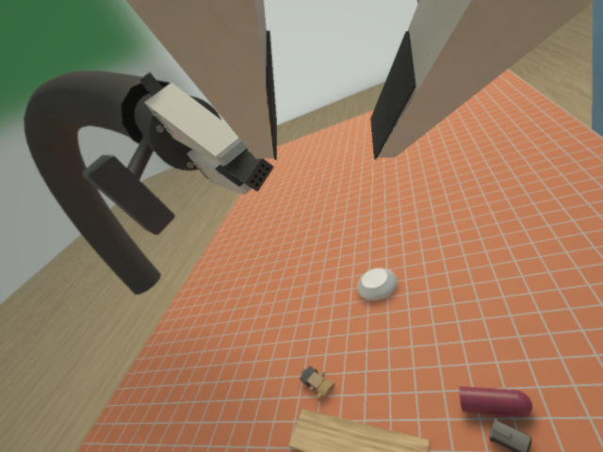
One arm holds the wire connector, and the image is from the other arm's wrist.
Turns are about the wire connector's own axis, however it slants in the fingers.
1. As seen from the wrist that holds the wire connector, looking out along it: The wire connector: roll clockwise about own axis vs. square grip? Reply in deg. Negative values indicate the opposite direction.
18.2
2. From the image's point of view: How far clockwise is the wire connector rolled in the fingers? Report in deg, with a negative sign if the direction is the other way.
-18.2
